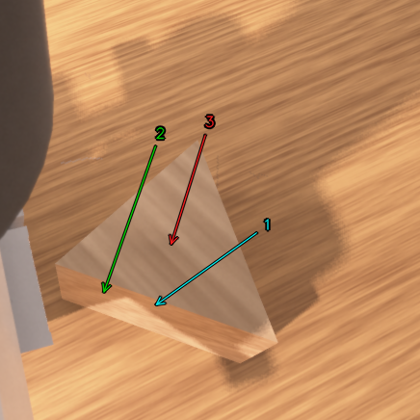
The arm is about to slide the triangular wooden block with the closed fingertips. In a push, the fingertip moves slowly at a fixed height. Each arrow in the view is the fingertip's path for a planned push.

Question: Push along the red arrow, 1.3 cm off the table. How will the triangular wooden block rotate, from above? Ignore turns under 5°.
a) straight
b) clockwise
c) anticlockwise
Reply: c
